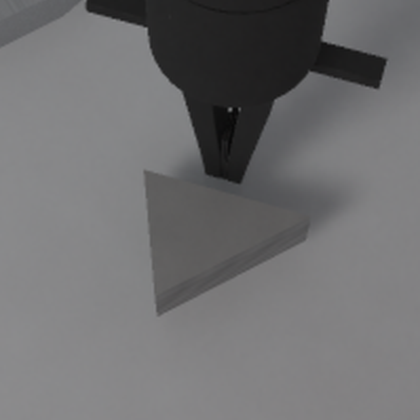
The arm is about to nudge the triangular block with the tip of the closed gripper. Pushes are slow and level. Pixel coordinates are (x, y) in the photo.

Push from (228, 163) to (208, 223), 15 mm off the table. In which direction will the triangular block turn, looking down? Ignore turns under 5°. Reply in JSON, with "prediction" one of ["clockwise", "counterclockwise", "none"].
{"prediction": "none"}
